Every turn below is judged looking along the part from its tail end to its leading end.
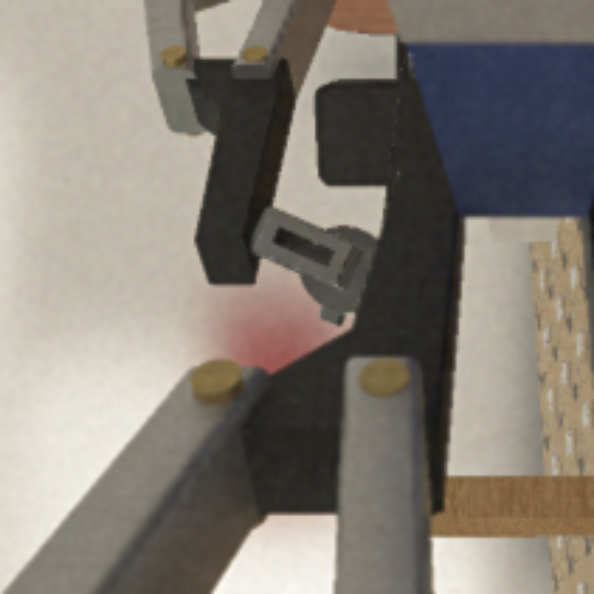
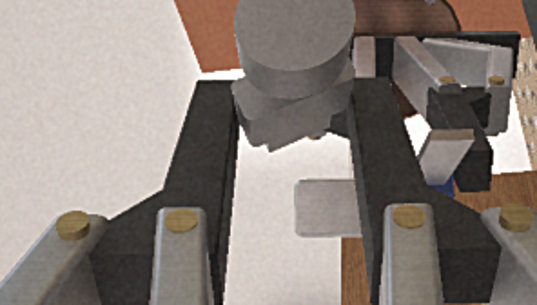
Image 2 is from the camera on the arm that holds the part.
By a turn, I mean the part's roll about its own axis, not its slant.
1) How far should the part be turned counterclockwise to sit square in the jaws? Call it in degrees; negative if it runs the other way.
-24

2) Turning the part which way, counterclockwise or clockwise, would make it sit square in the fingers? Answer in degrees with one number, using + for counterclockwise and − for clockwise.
-24

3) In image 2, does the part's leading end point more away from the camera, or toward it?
Away
